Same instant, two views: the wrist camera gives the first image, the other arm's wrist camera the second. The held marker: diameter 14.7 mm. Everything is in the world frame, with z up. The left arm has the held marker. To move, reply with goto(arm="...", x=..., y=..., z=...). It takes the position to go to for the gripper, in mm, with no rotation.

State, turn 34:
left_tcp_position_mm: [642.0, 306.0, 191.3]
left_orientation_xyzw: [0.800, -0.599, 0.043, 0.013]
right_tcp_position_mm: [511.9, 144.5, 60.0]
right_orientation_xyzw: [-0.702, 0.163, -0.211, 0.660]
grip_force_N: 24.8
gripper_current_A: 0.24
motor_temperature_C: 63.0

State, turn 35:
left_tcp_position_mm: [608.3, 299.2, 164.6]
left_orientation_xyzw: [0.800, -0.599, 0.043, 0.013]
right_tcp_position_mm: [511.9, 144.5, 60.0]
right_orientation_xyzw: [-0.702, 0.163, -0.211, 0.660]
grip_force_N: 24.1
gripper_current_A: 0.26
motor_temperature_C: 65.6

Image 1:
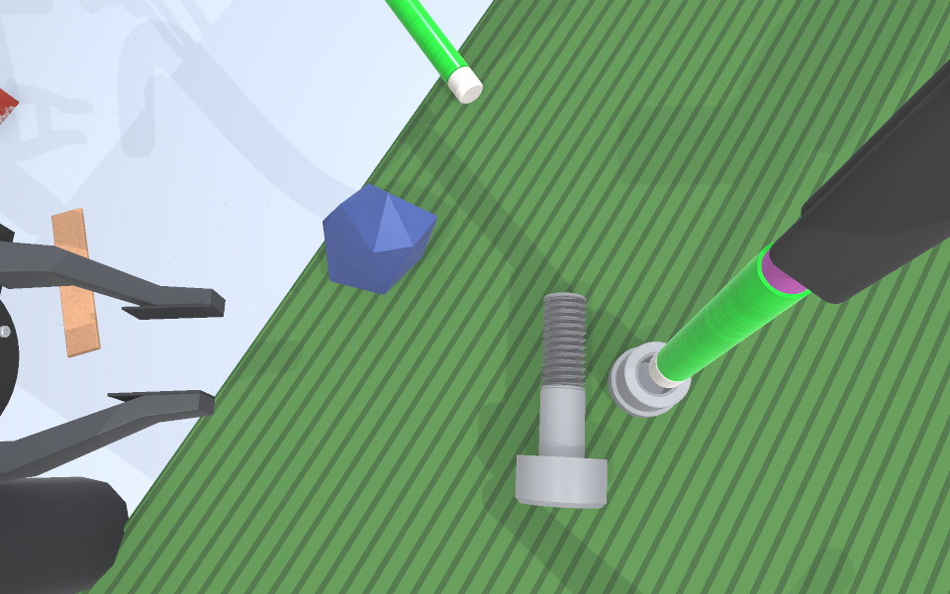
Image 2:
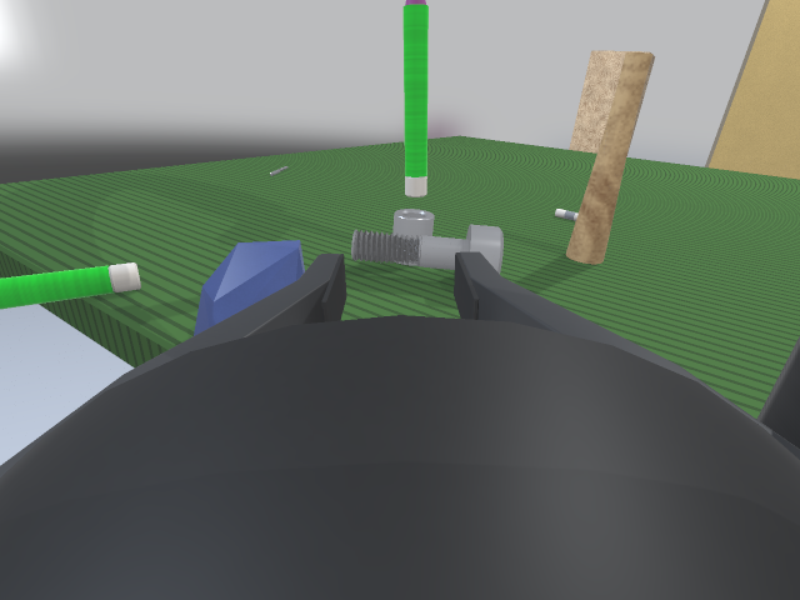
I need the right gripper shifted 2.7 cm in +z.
goto(arm="right", x=511.9, y=144.5, z=87.0)
